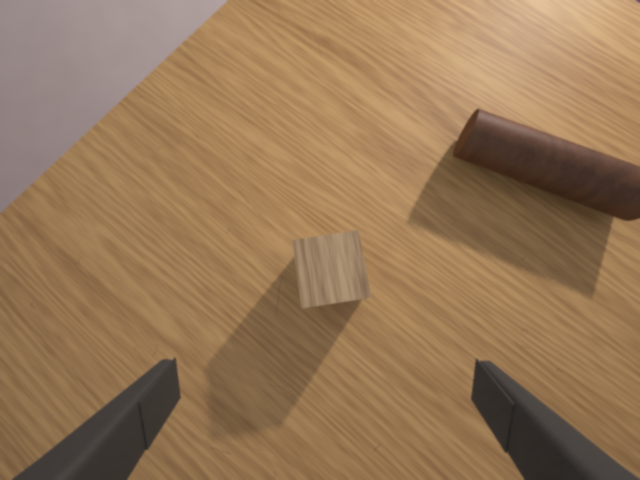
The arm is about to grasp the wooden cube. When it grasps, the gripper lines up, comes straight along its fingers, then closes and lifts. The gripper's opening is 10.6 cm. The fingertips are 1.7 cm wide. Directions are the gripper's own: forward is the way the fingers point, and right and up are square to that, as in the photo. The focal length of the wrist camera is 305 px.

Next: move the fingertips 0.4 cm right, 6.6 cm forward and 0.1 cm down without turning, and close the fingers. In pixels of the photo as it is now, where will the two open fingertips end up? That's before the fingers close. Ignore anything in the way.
(239, 303) and (425, 304)

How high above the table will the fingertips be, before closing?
4.1 cm

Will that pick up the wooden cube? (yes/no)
no
